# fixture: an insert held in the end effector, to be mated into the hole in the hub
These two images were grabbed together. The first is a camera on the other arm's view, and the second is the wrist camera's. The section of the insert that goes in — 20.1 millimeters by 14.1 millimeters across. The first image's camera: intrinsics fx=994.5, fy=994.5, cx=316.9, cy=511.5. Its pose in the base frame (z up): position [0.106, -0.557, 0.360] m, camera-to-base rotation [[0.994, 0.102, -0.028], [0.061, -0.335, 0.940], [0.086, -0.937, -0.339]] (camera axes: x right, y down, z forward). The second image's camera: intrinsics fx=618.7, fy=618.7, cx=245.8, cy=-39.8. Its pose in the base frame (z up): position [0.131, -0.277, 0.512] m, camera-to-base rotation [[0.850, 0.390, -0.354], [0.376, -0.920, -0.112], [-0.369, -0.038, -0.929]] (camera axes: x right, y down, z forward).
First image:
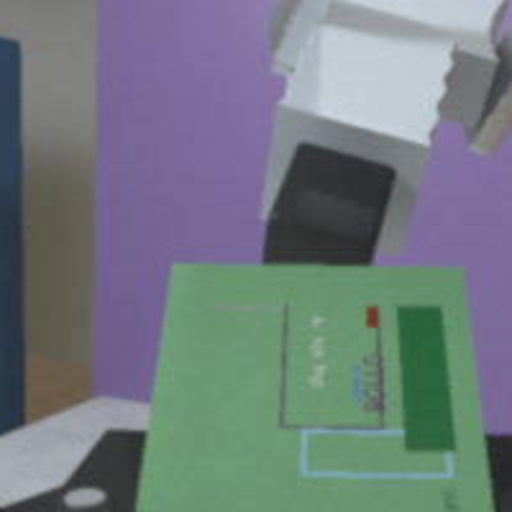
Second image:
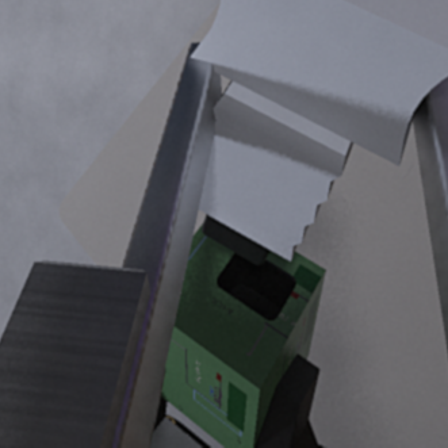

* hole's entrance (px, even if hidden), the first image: x=344, y=386
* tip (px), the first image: x=315, y=258
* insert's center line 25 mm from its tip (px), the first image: x=342, y=180
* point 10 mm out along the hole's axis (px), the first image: x=343, y=345
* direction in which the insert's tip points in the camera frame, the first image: [-0.21, 0.78, -0.60]
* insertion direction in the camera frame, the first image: [-0.01, 0.79, -0.61]
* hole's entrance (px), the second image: x=256, y=281
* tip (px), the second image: x=239, y=229
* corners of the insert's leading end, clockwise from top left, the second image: x=221, y=195, x=277, y=226, x=260, y=266, x=200, y=232
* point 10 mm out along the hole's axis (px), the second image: x=258, y=264
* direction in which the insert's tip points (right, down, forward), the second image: [-0.21, 0.74, 0.64]
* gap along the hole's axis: 29 mm
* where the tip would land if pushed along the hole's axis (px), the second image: x=236, y=282
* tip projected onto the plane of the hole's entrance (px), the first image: x=314, y=370

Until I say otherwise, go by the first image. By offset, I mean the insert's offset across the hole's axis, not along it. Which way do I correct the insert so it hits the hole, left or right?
right

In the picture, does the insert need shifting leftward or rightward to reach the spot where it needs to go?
It needs shifting rightward.

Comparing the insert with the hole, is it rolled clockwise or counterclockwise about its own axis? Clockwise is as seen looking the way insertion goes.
counterclockwise

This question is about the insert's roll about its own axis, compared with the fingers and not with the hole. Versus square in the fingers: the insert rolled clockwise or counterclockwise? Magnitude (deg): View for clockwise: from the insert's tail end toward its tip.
18° clockwise

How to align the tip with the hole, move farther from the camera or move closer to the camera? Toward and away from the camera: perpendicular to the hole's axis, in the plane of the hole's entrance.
farther

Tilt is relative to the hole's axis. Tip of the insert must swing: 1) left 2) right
2

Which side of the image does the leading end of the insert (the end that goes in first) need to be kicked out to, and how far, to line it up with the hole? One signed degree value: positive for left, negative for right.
-12°

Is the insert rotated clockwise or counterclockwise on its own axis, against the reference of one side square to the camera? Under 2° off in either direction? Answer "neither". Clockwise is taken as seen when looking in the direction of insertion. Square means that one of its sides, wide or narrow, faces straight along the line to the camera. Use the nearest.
clockwise

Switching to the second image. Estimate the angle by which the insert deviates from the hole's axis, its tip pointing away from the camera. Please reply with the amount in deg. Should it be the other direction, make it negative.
6

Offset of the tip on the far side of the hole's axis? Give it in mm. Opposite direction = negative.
-1
